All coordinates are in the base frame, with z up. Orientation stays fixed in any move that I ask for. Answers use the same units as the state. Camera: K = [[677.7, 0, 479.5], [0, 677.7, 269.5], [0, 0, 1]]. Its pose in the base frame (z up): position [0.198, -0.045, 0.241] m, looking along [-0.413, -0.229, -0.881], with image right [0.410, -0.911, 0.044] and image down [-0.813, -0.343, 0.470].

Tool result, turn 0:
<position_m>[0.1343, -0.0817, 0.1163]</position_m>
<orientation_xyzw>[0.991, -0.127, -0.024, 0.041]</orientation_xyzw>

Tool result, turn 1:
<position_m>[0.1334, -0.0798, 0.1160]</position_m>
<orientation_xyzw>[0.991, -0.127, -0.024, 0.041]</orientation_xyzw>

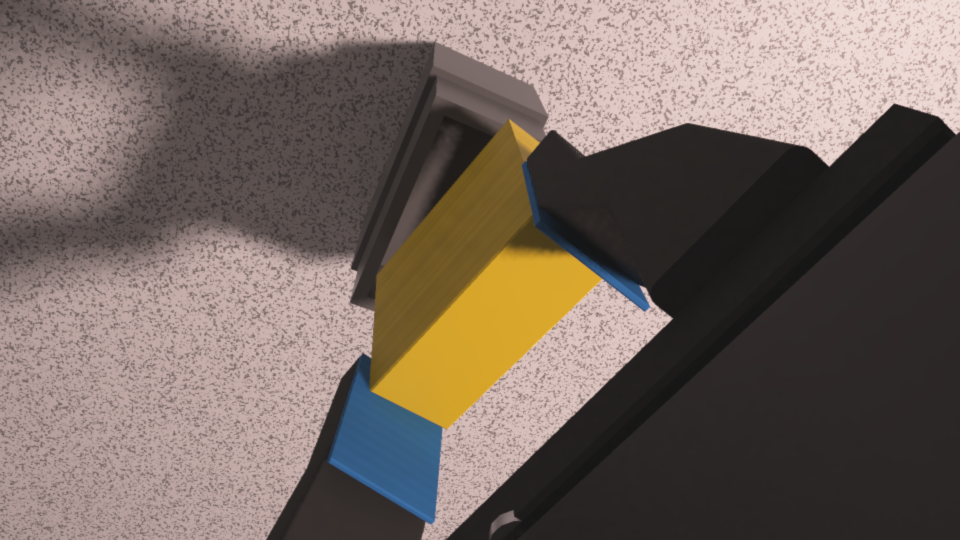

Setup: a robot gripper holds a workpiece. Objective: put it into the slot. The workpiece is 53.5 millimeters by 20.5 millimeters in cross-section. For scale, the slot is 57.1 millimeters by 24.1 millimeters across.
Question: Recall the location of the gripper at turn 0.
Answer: [0.1343, -0.0817, 0.1163]
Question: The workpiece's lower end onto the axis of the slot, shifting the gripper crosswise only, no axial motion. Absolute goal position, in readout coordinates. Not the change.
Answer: [0.1245, -0.0762, 0.1160]
